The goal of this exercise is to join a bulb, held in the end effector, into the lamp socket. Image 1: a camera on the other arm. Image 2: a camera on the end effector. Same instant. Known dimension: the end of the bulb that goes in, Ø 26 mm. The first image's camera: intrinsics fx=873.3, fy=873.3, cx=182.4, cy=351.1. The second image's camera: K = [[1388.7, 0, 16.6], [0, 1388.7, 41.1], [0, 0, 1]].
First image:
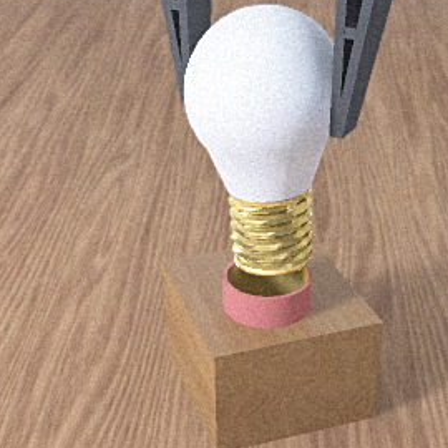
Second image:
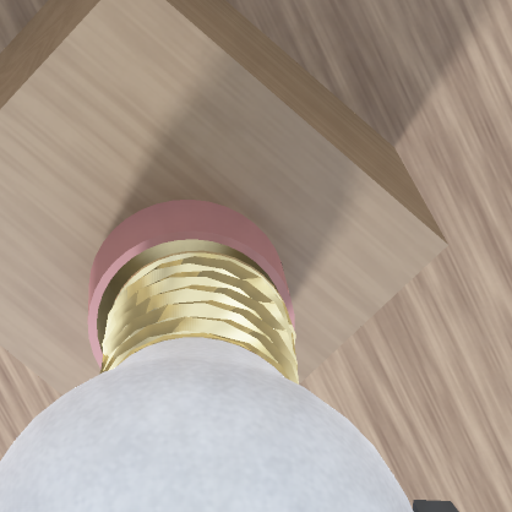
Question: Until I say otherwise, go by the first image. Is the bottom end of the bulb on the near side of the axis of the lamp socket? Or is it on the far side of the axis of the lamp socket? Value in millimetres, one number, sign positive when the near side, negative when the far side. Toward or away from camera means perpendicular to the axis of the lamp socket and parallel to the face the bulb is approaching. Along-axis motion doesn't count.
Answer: -1.4

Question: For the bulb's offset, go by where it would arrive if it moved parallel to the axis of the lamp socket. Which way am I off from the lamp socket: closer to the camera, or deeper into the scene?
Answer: Deeper into the scene.

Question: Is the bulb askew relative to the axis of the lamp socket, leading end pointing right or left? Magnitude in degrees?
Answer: Right, 3.6 degrees

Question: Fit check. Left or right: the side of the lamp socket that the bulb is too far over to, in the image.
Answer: Right

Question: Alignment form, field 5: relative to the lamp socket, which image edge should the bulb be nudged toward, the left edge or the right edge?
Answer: Left edge

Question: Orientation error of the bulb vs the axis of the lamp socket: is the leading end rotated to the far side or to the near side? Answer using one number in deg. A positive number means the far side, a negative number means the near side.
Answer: -1.7

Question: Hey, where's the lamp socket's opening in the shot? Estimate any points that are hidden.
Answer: (267, 274)

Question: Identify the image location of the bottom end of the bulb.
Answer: (272, 258)

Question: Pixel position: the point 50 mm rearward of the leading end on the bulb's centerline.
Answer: (265, 107)

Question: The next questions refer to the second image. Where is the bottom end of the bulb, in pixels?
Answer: (199, 331)

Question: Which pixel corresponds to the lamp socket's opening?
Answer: (190, 325)

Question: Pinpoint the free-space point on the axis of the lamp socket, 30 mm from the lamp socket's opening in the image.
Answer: (204, 443)

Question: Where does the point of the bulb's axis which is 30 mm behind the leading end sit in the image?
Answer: (197, 453)

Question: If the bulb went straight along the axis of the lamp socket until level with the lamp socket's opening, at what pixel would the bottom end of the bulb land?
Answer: (197, 313)

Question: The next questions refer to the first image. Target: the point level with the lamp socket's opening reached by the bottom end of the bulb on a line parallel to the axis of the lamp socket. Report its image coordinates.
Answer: (272, 272)

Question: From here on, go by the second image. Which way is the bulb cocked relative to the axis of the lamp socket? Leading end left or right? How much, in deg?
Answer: Right, 4.0 degrees

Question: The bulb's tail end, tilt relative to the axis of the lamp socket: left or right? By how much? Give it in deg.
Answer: Left, 4.0 degrees
